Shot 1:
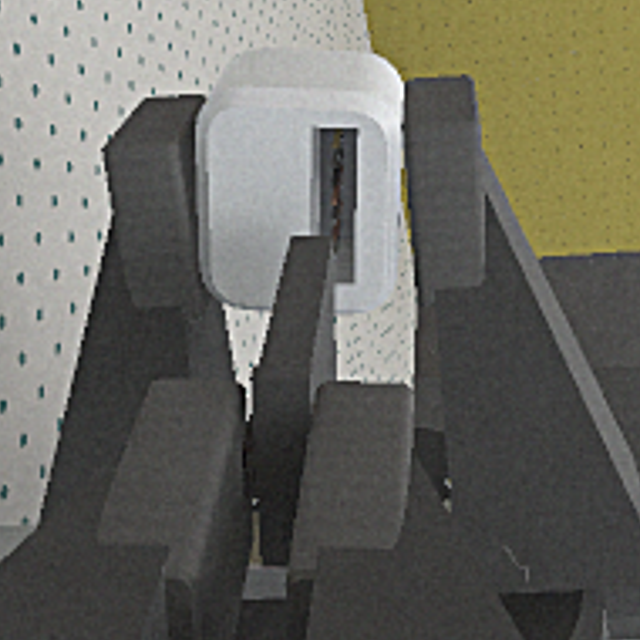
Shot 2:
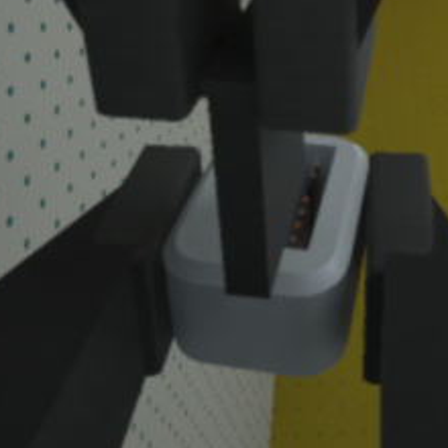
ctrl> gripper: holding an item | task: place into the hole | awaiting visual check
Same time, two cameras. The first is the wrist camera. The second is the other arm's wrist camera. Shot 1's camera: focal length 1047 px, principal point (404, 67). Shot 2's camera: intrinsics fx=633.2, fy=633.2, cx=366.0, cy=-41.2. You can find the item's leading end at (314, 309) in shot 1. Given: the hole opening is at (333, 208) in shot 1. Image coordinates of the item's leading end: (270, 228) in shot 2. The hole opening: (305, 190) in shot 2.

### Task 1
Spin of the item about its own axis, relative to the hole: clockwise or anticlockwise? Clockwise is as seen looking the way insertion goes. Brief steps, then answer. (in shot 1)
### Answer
Across its leading end, its midline runs from (294, 309) to (335, 309)
Matched to the hole, that would run from (294, 308) to (335, 310)
So it's rolled about 2° anticlockwise
Answer: Anticlockwise
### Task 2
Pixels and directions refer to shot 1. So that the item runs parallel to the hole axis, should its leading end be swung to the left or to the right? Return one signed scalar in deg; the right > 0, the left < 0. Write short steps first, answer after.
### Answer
Leading end at (314, 309)
20 mm back along its center line: (295, 416)
If it were straight, that would be at (295, 416)
The difference has a component of 0.0 px to the right
At about 9.72 px/mm, that's 0.0 / 9.72 = 0.0 mm
Its back end leans asin(0.0 / 20) = 0° that way
Answer: 0
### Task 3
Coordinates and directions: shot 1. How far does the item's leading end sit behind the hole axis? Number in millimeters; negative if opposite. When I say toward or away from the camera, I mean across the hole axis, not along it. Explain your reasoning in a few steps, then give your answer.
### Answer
Shot 1: leading end at (314, 309), hole at (333, 208)
Shot 2: leading end at (270, 228), hole at (305, 190)
Let g be the gap along the axis, d the offset away from shot 1's camera, and s the offset to the right in shot 1
s ≈ 0.0 mm
In shot 1 it looks 12.4 mm out along the axis: 0.46 g + 0.89 d = 12.4
In shot 2 it looks -4.2 mm out along the axis: 0.74 g - 0.62 d - 0.26 s = -4.2
Solving: g = 4.2 mm, d = 11.8 mm
Answer: 11.8
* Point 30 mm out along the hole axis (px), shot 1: (306, 354)
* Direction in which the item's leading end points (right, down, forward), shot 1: [0.02, -0.33, 0.94]
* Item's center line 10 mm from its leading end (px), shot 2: (266, 164)
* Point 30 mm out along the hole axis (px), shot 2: (300, 5)
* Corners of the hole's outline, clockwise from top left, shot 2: (303, 142), (337, 146), (308, 250), (266, 245)
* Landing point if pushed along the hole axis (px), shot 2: (271, 253)
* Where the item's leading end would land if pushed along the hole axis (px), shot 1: (318, 291)
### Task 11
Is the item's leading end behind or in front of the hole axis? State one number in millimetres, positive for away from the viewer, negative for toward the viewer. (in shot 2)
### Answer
-10.7
